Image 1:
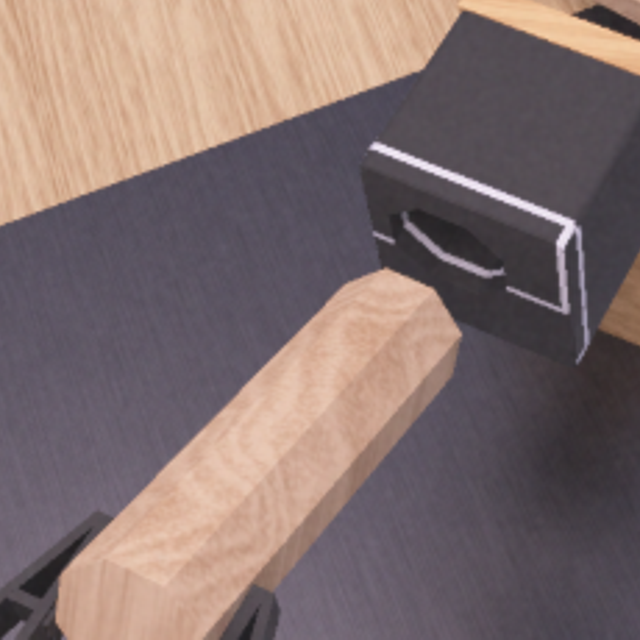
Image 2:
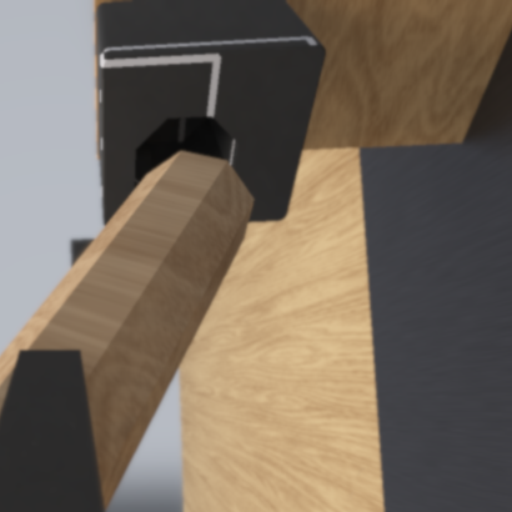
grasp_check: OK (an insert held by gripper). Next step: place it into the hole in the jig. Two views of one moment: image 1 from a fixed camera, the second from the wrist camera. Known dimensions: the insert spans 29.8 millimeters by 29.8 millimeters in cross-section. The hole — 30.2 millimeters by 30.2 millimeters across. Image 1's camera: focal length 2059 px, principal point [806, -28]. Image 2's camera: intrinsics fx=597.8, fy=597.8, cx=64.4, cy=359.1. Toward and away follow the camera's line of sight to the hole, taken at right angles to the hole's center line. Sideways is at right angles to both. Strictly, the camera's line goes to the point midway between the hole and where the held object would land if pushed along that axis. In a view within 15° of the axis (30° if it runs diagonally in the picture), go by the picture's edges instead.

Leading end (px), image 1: [399, 329]
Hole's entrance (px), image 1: [447, 252]
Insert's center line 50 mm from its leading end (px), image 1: [284, 456]
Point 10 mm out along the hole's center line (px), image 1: [426, 286]
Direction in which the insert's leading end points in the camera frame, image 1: [0.31, -0.38, 0.87]
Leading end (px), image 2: [195, 206]
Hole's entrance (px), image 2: [185, 166]
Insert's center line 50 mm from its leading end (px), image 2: [125, 313]
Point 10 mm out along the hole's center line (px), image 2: [189, 183]
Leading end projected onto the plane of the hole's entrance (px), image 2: [185, 166]
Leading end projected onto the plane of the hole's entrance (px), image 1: [447, 252]
